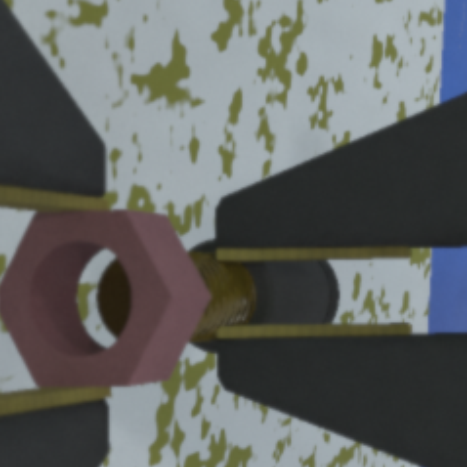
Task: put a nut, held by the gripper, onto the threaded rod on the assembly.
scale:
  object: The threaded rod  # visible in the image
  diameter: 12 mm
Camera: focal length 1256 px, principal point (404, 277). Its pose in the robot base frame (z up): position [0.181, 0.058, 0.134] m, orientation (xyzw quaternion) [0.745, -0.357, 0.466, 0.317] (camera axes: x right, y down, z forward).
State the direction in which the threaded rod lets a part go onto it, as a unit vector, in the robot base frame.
[0.53, -0.84, -0.09]
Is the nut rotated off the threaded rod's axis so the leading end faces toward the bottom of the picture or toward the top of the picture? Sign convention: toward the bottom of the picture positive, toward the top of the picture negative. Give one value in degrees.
0
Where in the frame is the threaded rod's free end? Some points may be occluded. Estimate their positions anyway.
(137, 297)
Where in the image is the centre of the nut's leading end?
(125, 298)
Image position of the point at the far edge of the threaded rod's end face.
(94, 298)
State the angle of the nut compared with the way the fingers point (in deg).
0°
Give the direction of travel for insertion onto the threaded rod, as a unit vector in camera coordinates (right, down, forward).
[0.28, 0.01, 0.96]
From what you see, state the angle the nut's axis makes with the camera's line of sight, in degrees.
29°
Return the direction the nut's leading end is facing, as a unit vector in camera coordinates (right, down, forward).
[0.28, 0.01, 0.96]
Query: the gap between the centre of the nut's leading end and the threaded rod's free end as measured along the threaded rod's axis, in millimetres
3 mm
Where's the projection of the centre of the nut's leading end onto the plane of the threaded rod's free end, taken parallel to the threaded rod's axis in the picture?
(137, 297)
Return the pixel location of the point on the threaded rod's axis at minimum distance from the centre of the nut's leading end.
(125, 297)
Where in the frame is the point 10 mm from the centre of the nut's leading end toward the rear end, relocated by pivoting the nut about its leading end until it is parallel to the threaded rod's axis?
(80, 298)
